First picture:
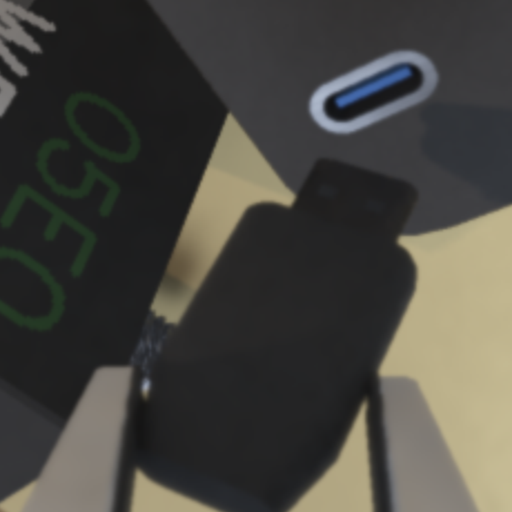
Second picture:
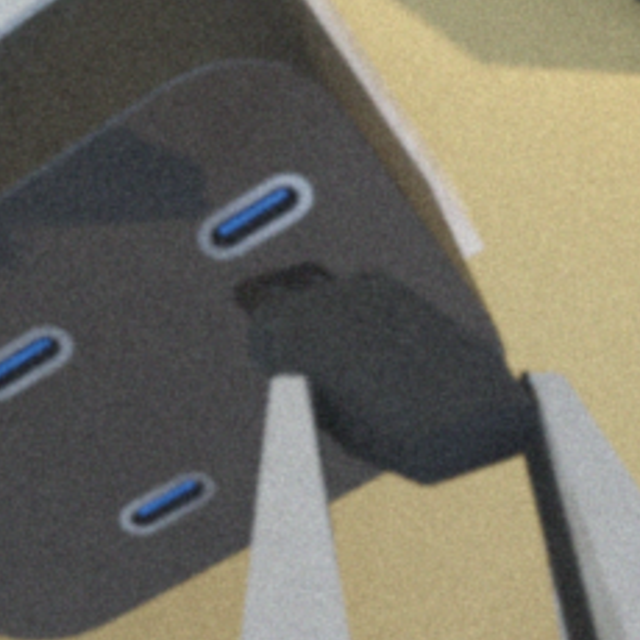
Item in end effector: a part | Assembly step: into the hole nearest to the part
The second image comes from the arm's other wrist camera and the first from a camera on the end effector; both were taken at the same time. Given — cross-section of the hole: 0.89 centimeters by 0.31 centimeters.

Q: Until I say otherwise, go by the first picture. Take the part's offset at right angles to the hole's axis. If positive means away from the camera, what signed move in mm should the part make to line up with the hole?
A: -0.9 mm
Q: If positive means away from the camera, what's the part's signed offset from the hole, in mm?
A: +0.9 mm
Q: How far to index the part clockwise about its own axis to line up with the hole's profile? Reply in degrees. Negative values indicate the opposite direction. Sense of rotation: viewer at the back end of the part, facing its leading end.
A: -33.6
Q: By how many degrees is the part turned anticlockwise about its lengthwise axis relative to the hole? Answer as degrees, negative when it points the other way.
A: -33.6
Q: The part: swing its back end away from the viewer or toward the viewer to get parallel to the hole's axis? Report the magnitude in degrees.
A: 11.8° toward
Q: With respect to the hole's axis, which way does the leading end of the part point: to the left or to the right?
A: Right
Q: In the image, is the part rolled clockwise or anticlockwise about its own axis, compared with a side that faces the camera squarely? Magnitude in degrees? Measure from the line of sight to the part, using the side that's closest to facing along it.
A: 15.9° anticlockwise
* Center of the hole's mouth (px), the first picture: x=372, y=92
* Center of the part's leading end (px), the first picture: x=367, y=178
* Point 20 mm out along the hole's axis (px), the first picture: x=356, y=254
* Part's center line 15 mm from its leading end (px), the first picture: x=286, y=331
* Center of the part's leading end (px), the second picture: x=275, y=282
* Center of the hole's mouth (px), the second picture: x=254, y=217
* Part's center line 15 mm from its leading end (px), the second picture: x=374, y=362
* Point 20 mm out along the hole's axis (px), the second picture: x=302, y=368
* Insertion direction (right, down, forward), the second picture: [-0.12, -0.71, 0.70]
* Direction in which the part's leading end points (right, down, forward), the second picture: [-0.40, -0.49, 0.77]
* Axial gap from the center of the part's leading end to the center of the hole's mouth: 10.3 mm
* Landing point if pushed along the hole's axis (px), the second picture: x=252, y=209
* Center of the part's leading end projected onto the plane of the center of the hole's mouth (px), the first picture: x=374, y=102
